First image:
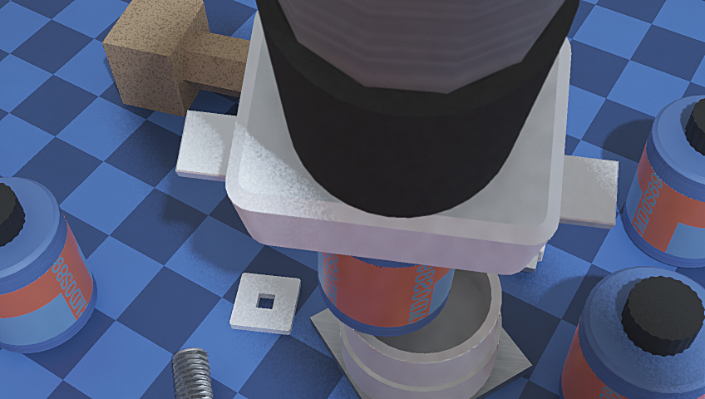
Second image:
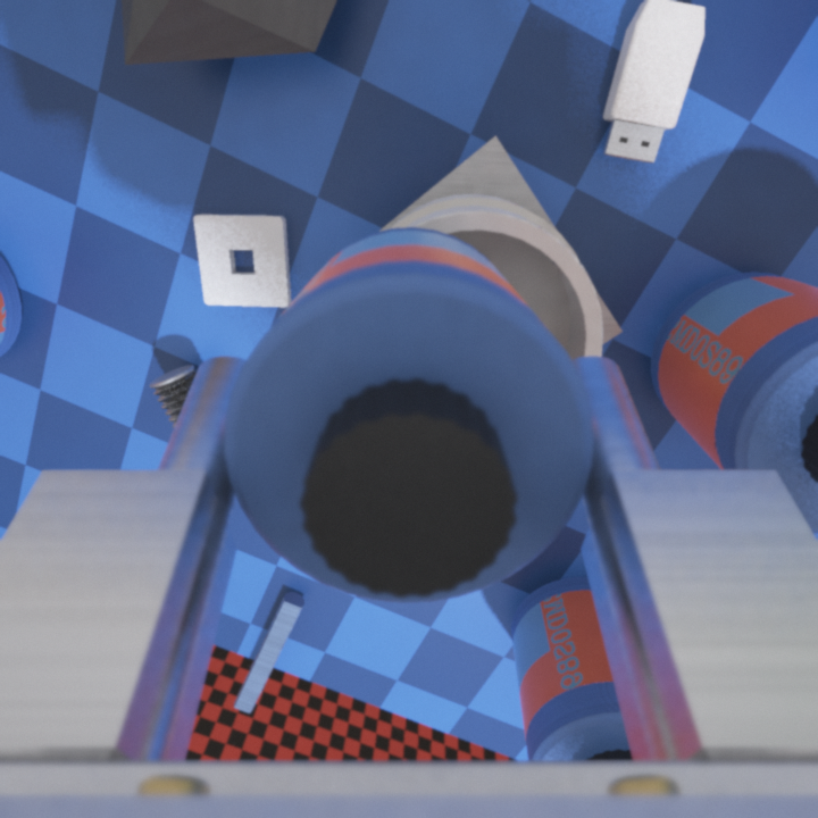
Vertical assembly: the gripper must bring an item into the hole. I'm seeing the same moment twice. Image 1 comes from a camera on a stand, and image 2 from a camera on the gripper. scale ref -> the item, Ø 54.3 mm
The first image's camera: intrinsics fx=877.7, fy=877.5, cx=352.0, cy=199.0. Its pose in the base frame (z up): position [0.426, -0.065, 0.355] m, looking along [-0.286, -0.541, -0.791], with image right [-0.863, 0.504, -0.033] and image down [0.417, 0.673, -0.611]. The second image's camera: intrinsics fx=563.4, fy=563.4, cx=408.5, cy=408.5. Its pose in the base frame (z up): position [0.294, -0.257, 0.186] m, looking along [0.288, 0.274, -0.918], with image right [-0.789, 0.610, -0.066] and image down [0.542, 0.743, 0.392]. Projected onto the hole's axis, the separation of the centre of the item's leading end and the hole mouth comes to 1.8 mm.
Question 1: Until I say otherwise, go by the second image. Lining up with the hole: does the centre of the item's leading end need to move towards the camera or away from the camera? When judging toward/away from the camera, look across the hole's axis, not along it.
away
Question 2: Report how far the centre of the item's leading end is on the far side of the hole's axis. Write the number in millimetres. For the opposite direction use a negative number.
-2
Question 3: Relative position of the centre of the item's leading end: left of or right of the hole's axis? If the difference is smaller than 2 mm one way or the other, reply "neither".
left
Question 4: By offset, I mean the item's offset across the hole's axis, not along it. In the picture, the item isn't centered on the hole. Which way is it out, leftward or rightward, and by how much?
Leftward, 16 mm
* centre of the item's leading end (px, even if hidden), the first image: (384, 280)
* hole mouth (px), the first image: (421, 290)
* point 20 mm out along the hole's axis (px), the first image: (422, 263)
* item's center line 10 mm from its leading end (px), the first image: (385, 266)
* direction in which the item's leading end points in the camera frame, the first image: [-0.03, 0.60, 0.80]
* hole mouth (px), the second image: (470, 347)
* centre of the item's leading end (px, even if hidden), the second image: (408, 339)
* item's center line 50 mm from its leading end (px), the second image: (408, 423)
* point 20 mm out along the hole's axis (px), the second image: (473, 374)
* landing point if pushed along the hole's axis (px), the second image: (409, 337)
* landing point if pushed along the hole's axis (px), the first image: (384, 282)
